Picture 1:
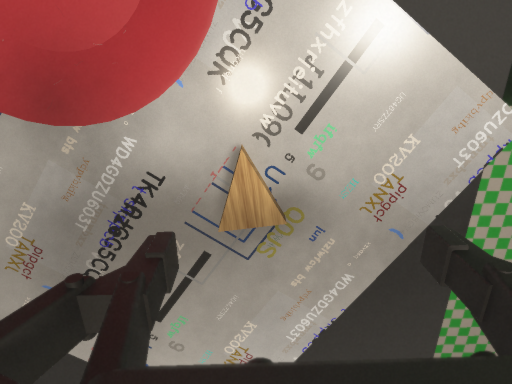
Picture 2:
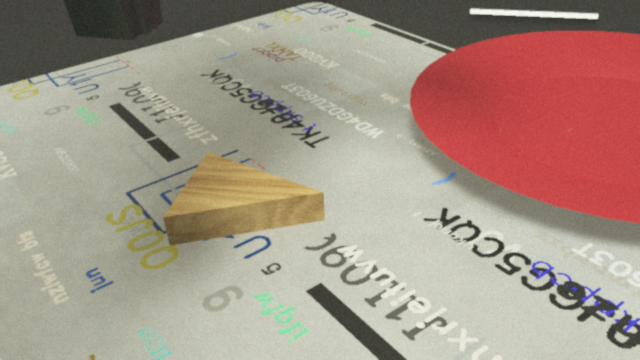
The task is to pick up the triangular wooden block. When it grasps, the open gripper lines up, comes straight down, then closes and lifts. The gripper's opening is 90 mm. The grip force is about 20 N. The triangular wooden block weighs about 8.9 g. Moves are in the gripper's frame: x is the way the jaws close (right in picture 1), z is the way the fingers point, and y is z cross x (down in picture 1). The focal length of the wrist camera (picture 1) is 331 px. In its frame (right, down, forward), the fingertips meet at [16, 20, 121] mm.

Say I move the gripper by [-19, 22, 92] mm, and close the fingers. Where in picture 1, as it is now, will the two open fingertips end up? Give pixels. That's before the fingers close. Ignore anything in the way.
[179, 204] and [318, 201]

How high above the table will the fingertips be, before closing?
6 mm

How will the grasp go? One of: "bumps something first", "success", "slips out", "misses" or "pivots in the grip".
success
